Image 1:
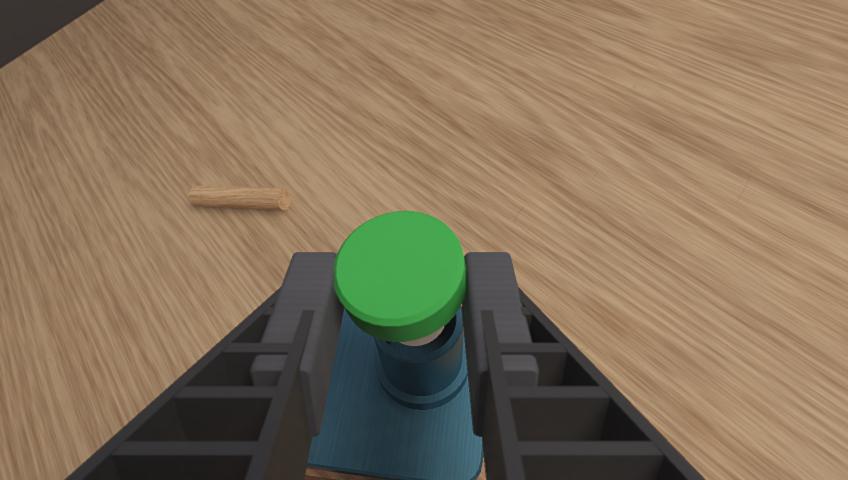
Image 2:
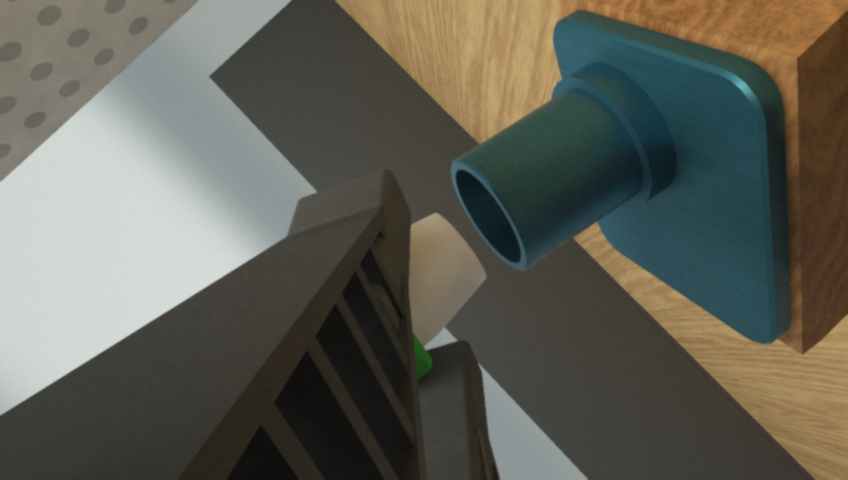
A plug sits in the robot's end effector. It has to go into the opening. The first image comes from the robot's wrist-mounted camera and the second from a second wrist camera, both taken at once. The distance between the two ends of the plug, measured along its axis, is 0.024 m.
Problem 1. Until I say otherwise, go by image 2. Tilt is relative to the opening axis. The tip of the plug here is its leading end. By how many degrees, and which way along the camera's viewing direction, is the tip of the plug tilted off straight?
3° toward the camera

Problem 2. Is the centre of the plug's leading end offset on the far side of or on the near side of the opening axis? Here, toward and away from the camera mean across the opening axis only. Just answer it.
near side

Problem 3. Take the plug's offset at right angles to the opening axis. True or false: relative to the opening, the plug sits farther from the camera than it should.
False

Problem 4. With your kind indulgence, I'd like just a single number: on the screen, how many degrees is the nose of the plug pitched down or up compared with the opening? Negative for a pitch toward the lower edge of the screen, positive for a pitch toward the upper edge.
+5°

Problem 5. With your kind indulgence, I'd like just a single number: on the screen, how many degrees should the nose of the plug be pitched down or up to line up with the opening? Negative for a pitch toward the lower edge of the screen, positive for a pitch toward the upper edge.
-5°
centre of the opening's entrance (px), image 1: (417, 317)
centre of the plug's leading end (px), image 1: (416, 317)
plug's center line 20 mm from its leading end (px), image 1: (400, 273)
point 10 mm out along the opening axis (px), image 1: (414, 298)
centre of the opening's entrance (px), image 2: (487, 216)
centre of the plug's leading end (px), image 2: (459, 246)
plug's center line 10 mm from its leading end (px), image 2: (412, 283)
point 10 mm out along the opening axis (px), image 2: (439, 247)
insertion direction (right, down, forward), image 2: [0.83, -0.53, 0.19]
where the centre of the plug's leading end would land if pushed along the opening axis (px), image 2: (496, 221)
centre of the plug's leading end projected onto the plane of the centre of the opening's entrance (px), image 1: (417, 331)
